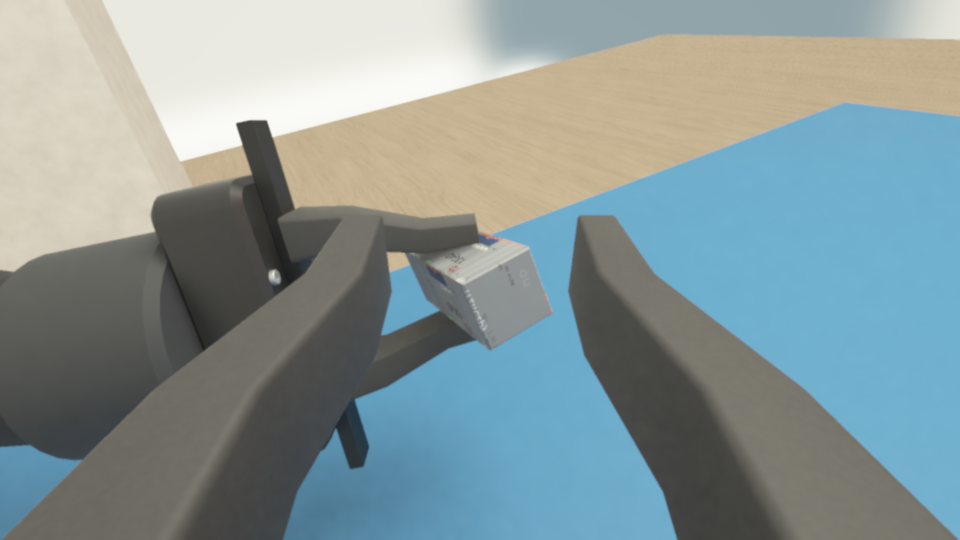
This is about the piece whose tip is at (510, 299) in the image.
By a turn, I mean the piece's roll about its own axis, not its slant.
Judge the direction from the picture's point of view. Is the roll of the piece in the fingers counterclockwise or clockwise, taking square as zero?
counterclockwise
